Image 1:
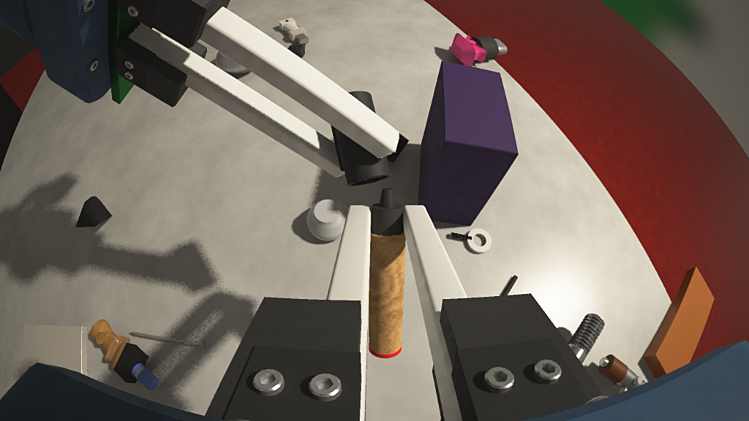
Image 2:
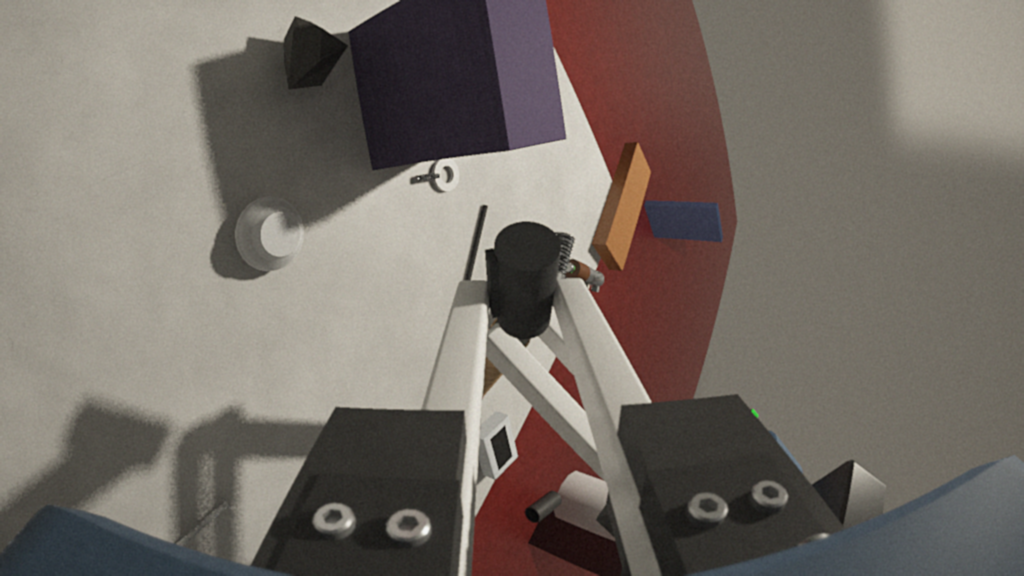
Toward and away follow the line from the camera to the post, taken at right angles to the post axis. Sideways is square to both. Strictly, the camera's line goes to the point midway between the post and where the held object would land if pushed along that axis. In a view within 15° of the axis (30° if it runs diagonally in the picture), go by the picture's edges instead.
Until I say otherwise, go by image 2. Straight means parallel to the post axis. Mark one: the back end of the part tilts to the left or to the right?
left
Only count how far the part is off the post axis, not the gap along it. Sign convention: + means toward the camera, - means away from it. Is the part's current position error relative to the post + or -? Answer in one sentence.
The error is +.
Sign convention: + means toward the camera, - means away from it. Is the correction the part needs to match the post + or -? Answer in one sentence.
The correction is -.
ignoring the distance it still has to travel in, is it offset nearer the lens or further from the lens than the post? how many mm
nearer the lens, 7.6 mm
